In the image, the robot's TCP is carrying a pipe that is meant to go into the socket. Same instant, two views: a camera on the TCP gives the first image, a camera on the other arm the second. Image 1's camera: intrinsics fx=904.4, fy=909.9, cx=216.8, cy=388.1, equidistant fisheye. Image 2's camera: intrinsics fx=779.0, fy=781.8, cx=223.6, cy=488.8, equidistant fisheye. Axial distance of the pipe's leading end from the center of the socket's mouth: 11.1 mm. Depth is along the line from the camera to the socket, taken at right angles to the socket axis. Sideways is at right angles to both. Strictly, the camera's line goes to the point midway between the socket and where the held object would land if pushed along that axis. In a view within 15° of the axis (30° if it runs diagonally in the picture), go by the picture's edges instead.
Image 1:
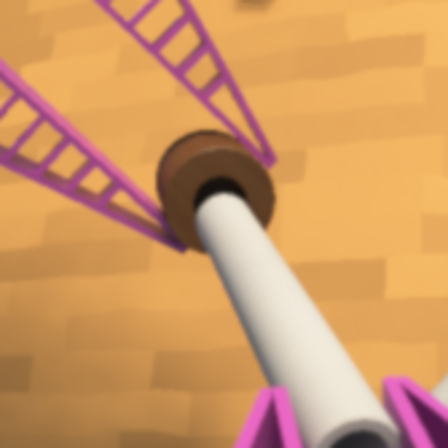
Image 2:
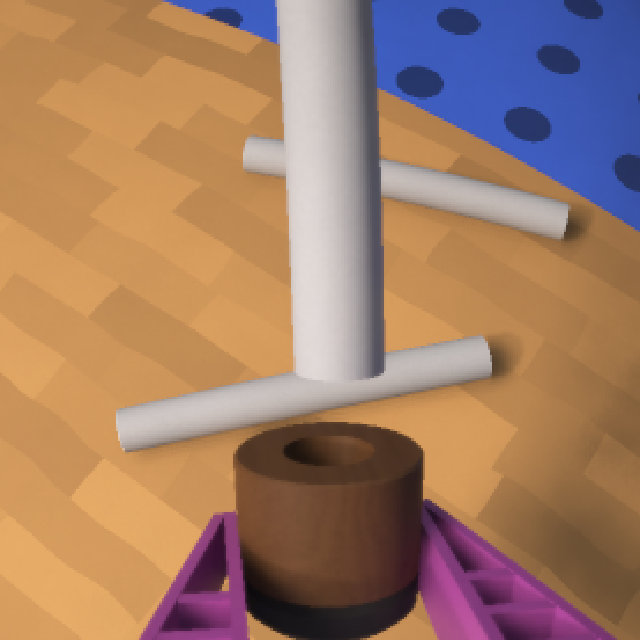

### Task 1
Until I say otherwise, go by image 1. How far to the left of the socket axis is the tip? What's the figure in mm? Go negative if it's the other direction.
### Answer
+1.5

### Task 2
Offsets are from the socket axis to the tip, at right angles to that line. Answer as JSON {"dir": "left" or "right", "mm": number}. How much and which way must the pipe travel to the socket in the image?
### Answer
{"dir": "right", "mm": 1.5}
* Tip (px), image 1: [223, 221]
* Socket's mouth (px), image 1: [220, 202]
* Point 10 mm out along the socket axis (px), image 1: [227, 214]
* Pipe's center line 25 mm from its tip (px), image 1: [243, 257]
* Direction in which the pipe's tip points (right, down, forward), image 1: [-0.15, -0.45, 0.88]
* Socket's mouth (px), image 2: [328, 449]
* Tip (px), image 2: [339, 370]
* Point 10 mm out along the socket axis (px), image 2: [327, 379]
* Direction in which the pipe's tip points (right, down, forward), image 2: [0.06, 0.93, 0.37]
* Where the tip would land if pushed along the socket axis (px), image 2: [340, 448]
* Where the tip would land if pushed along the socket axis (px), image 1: [215, 208]
